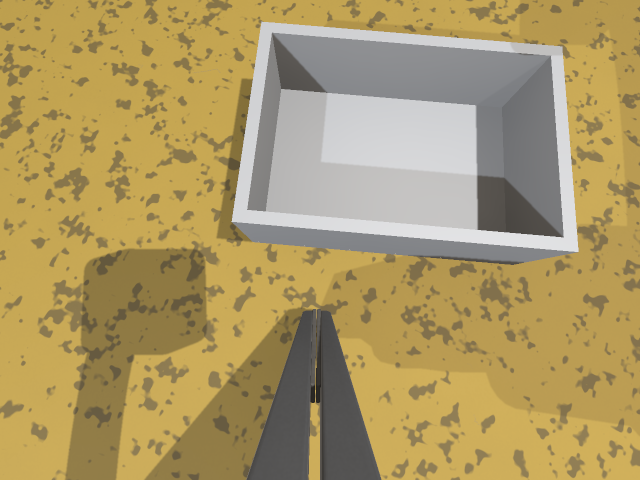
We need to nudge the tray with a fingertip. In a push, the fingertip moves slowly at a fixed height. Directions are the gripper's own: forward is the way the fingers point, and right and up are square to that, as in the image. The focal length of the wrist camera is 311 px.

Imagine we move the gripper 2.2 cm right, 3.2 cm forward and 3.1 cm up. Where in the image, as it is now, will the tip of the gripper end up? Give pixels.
(377, 194)

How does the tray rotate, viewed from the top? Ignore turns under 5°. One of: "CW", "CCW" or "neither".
neither
